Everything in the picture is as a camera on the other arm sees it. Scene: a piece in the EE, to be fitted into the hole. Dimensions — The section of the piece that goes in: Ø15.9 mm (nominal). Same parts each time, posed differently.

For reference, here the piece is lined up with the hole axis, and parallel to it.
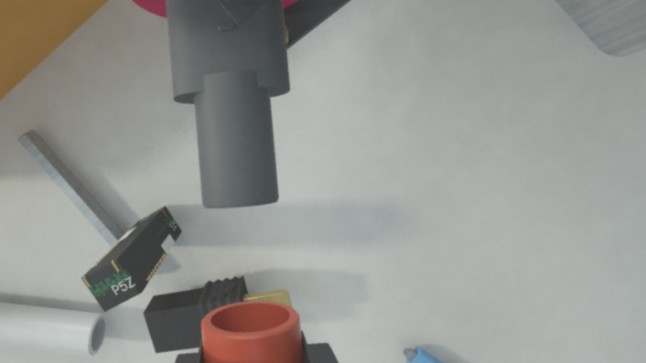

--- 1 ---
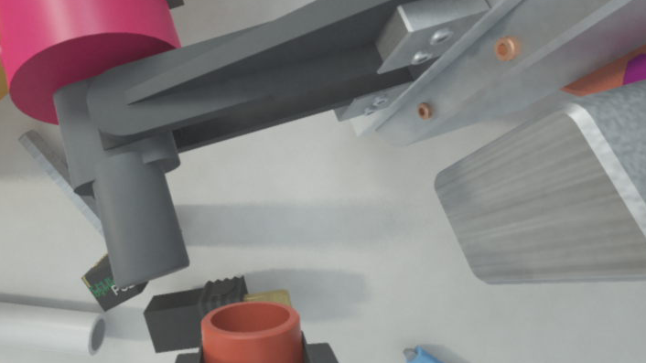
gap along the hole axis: 8.9 mm

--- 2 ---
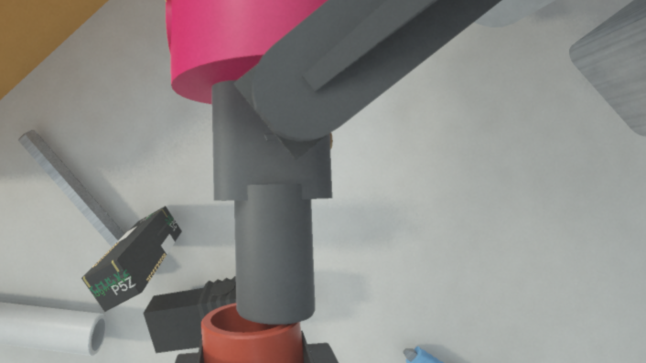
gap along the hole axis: 0.7 mm

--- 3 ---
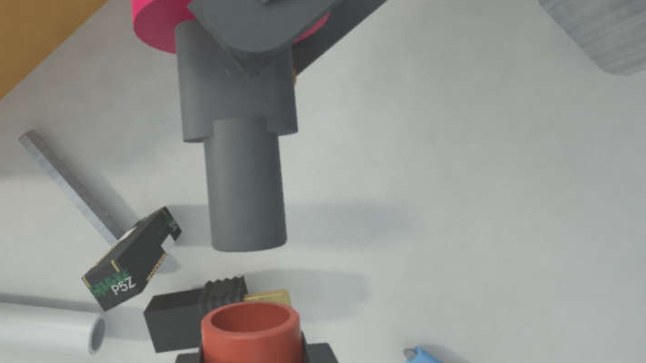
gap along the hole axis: 14.2 mm

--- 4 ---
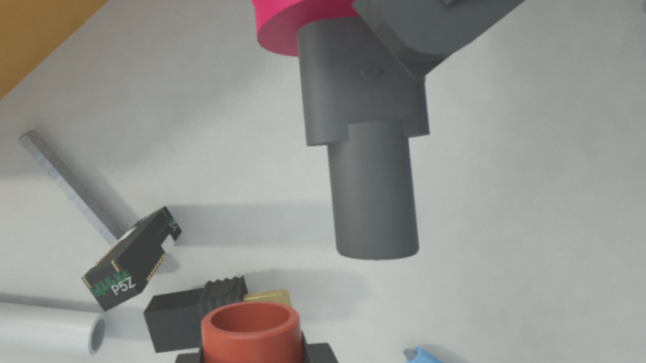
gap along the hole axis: 11.1 mm

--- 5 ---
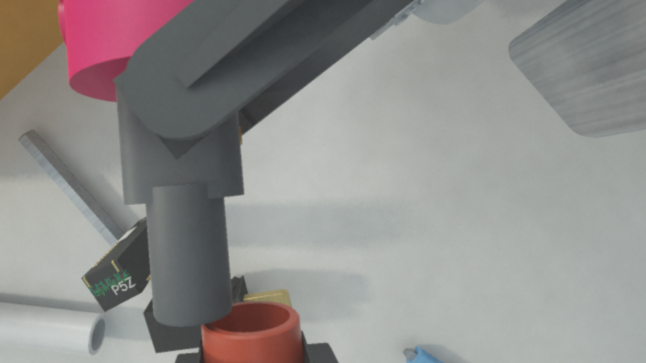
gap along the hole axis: 2.2 mm
